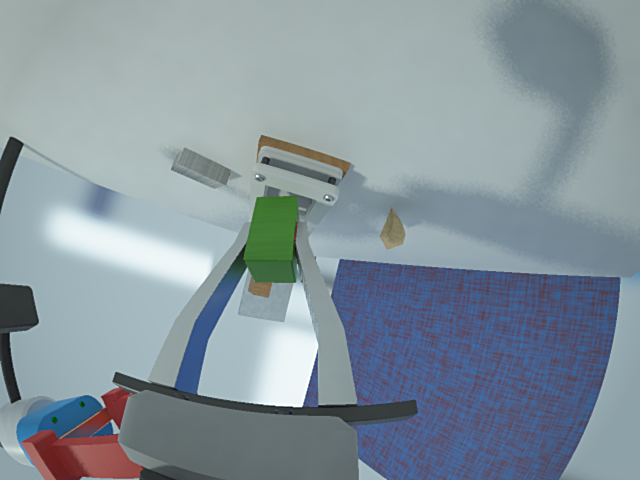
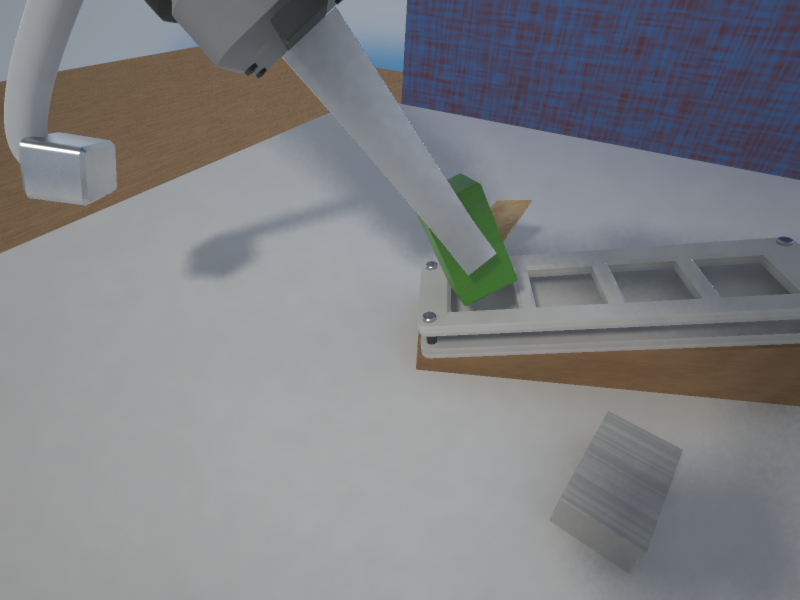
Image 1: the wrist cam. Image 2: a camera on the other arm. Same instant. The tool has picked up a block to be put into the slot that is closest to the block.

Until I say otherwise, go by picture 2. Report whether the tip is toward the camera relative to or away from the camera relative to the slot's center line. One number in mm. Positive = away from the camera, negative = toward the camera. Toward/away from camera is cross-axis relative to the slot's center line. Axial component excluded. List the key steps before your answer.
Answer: Picture 2: tip at (482, 283), slot at (482, 288)
Picture 1: tip at (279, 209), slot at (287, 203)
Let g be the gap along the axis, d the offset away from picture 2's camera, and s the offset to the right in picture 2
s ≈ -0.1 mm
In picture 2 it looks 2.3 mm out along the axis: 0.81 g + 0.58 d = 2.3
In picture 1 it looks -4.2 mm across the axis (right is positive): 1.0 d - 0.07 s = -4.2
Solving: g = 5.9 mm, d = -4.2 mm
=> -4.2
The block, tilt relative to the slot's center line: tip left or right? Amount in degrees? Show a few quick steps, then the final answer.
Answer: Tip at (482, 283)
10 mm back along its center line: (474, 266)
If it were straight, that would be at (481, 265)
The difference has a component of 7.0 px left
At about 2.2 px/mm, that's 7.0 / 2.2 = 3.2 mm
Its tail end leans asin(3.2 / 10) = 19° that way, so its tip points right
=> Right, 19 deg
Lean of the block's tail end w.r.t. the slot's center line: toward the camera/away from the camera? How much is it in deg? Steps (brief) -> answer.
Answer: Tip at (482, 283)
10 mm back along its center line: (474, 266)
If it were straight, that would be at (481, 265)
The difference has a component of 1.0 px away from the camera
At about 1.18 px/mm, that's 1.0 / 1.18 = 0.8 mm
Its tail end leans asin(0.8 / 10) = 5° that way, so its tip points toward the camera
=> Away, 5 deg
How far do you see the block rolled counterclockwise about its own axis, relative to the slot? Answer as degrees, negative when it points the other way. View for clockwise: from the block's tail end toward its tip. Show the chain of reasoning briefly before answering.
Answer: Across its tip, its midline runs from (458, 295) to (505, 271)
Matched to the slot, that would run from (457, 292) to (507, 275)
So it's rolled about 17° counterclockwise
=> +17
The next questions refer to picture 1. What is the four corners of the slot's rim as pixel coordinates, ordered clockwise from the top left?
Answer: (267, 186), (314, 200), (304, 218), (264, 206)
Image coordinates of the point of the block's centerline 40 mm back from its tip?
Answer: (272, 259)
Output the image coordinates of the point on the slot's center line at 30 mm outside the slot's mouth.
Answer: (276, 244)
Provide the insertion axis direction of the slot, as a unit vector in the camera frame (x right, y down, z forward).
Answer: [0.19, -0.92, 0.34]
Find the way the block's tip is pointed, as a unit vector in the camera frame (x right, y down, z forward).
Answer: [0.00, -0.81, 0.59]
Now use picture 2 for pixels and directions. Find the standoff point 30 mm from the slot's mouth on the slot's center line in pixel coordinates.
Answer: (480, 234)
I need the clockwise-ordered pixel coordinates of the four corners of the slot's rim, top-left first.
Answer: (450, 272), (511, 268), (519, 306), (450, 310)
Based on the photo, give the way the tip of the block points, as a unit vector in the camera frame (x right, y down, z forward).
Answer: [0.43, 0.80, 0.43]
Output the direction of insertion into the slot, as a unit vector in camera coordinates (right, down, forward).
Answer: [0.13, 0.80, 0.59]
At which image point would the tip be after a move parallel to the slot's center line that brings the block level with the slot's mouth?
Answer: (482, 293)
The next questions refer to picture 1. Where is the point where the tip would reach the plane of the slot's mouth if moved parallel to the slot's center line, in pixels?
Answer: (281, 201)
